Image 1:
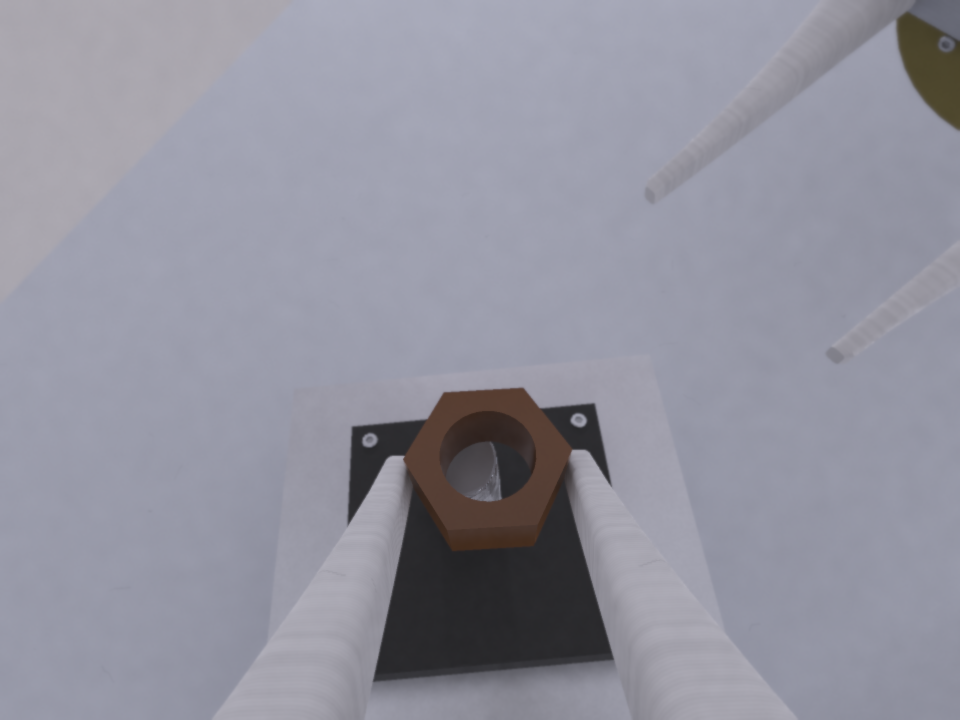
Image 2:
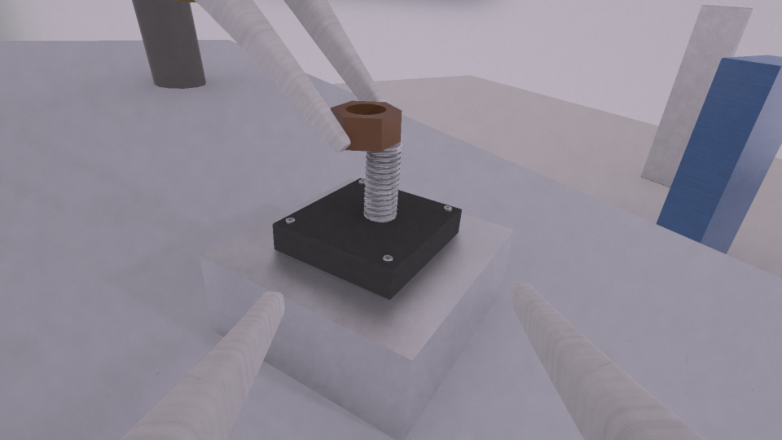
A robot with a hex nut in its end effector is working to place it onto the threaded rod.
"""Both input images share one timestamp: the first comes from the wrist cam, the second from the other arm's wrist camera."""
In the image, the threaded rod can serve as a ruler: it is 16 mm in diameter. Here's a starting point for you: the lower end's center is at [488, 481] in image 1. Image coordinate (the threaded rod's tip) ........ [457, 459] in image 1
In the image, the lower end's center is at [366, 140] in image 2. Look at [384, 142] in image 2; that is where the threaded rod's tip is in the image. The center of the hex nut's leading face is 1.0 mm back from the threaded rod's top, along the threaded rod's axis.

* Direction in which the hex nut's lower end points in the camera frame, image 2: [-0.03, 0.87, 0.49]
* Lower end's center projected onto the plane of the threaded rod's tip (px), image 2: [365, 143]
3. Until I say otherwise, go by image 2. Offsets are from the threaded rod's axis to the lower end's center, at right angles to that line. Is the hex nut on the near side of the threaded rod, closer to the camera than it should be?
Yes
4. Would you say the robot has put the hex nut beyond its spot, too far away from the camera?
No
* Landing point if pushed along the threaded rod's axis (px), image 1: [488, 483]
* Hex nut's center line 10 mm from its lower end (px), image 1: [488, 462]
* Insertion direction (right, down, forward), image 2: [-0.06, 0.88, 0.47]
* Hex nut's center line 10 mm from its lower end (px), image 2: [366, 117]
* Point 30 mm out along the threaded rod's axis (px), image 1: [440, 383]
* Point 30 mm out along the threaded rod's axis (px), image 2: [388, 70]
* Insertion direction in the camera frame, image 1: [0.06, 0.54, 0.84]
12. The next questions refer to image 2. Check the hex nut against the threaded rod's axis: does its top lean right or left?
Left
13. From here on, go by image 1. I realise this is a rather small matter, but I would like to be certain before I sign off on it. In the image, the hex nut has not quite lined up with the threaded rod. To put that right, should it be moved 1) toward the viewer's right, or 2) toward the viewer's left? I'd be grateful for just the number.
2
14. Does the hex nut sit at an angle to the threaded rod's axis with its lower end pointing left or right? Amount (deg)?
Left, 1.9°
